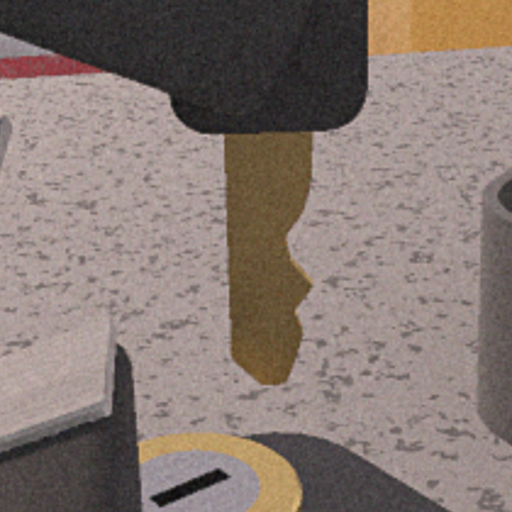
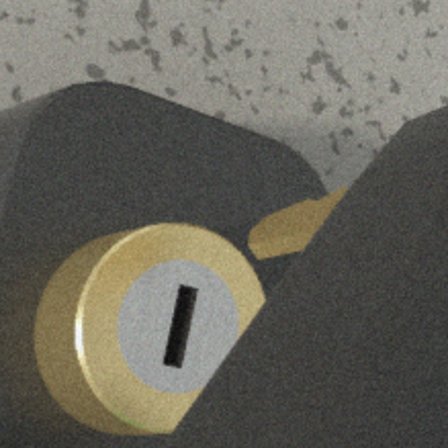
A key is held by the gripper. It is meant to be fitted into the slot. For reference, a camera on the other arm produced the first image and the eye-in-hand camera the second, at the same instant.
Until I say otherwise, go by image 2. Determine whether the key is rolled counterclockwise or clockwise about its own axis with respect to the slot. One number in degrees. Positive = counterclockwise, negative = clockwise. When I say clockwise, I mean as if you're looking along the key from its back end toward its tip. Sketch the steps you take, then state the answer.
Across its tip, its midline runs from [257, 224] to [267, 238]
Matched to the slot, that would run from [254, 229] to [270, 233]
So it's rolled about 37° clockwise
Answer: -37
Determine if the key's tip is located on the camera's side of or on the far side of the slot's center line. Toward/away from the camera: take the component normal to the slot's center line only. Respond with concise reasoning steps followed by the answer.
Image 2: tip at [262, 231], slot at [180, 326]
Image 1: tip at [273, 380], slot at [190, 487]
Let g be the gap along the axis, d the offset away from image 2's camera, and s the offset downward in image 2
s ≈ -8.9 mm
In image 2 it looks 9.1 mm out along the axis: 0.52 g + 0.85 d + 0.05 s = 9.1
In image 1 it looks 10.4 mm out along the axis: 0.84 g - 0.32 d - 0.44 s = 10.4
Solving: g = 9.7 mm, d = 5.3 mm
Answer: far side
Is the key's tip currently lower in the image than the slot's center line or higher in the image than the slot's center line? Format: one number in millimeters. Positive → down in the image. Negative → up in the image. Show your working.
Tip at [262, 231], slot at [180, 326]
Gap along the axis ≈ 9.8 mm
Pushed straight in, it lands at [211, 241]
Its miss has a component of 79.0 px up in the image
Scale that way ≈ 8.88 px/mm
Offset = 79.0 / 8.88 = 8.9 mm
Answer: -8.9
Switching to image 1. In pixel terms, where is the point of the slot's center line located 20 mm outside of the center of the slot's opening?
[178, 314]
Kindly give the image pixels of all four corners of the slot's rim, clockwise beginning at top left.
[147, 498], [218, 468], [231, 477], [160, 508]
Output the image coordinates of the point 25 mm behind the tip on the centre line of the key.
[268, 151]
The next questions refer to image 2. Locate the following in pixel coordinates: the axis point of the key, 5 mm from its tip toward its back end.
[290, 225]
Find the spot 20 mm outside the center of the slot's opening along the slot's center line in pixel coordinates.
[290, 312]
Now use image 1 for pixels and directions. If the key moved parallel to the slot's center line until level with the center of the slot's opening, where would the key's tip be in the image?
[276, 461]
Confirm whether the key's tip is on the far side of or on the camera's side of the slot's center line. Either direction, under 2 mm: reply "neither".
far side
